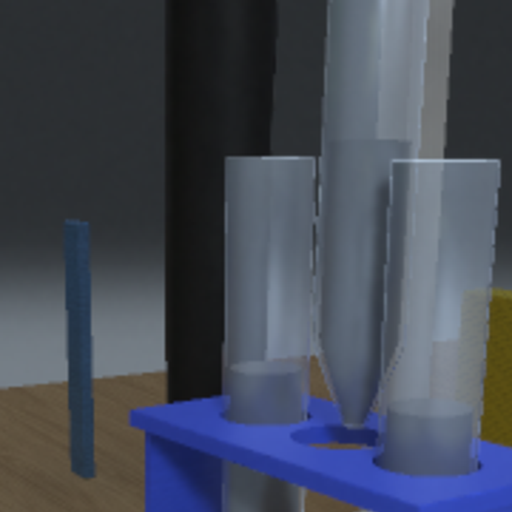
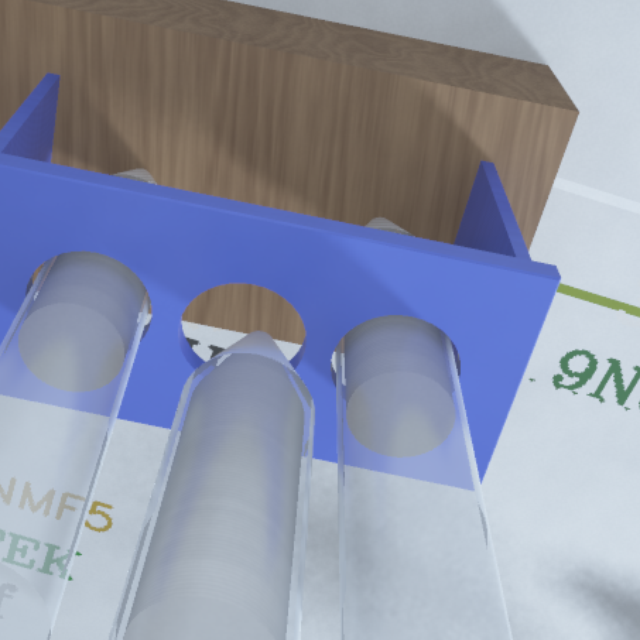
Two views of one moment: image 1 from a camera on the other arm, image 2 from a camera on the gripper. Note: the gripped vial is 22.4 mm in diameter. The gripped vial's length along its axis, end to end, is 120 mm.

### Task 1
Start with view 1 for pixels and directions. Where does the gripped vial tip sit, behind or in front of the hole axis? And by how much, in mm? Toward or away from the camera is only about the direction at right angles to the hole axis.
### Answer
In front, 1.2 mm

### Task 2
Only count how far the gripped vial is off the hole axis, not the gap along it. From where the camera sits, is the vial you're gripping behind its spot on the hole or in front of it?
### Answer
In front

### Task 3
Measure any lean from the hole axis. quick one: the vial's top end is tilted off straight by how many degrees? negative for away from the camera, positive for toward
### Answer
-4.4°

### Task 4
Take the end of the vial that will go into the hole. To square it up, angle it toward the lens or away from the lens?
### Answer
Away from the lens

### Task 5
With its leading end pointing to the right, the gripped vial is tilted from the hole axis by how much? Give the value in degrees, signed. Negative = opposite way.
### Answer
-0.8

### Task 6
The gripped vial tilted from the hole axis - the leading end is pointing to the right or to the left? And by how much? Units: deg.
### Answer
Left, 0.8°

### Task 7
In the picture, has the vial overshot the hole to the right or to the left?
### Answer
It has overshot to the right.

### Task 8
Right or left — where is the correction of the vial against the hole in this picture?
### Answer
Left
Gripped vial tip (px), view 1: (354, 426)
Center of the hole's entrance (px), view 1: (339, 437)
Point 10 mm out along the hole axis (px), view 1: (340, 397)
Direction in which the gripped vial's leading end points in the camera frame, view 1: [-0.01, 0.97, 0.23]
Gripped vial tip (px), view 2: (259, 344)
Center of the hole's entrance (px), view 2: (241, 337)
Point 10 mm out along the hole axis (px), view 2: (237, 371)
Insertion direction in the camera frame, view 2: [0.08, -0.40, 0.91]
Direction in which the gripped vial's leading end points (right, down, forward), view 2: [0.12, -0.33, 0.94]
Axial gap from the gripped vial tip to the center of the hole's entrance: 3.1 mm
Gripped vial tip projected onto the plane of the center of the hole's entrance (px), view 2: (260, 333)
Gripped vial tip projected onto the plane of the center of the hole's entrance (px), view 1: (353, 438)

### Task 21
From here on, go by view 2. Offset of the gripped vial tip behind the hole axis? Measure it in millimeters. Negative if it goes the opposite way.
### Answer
-1.4

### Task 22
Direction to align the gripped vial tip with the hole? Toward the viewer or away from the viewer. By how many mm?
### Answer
Away, 1.4 mm
